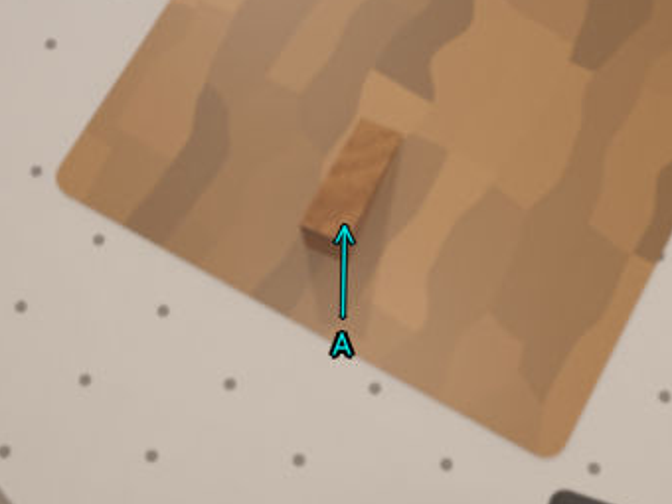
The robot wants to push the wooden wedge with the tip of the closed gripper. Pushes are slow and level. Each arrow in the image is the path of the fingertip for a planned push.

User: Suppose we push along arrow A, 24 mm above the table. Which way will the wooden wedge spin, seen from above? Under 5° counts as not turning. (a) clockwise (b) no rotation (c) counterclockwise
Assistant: b
